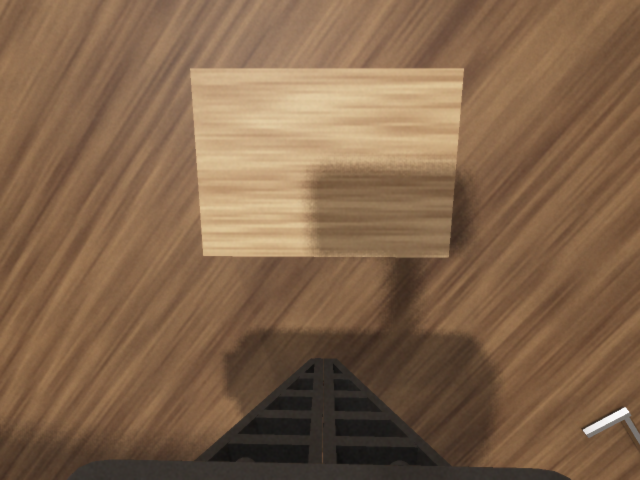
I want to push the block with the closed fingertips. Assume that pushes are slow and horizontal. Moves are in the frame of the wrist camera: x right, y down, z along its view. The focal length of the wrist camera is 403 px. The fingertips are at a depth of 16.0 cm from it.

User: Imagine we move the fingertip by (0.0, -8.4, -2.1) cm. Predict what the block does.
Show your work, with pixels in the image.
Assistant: The push goes from (323, 365) to (324, 140).
In the image, it goes mostly up.
The center of mass is at (325, 164).
The push's line passes through the center of mass.
Pushing up, through the center of mass, slides it with almost no turn.
Answer: It slides along with almost no turn.

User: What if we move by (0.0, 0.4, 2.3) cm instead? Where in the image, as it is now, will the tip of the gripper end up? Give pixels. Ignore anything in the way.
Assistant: (323, 358)

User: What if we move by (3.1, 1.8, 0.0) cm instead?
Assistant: (401, 411)

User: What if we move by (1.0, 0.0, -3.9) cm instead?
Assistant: (357, 406)

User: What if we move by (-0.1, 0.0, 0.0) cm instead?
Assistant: (320, 365)

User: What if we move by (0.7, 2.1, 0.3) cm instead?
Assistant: (341, 414)

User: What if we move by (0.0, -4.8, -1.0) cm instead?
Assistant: (323, 244)
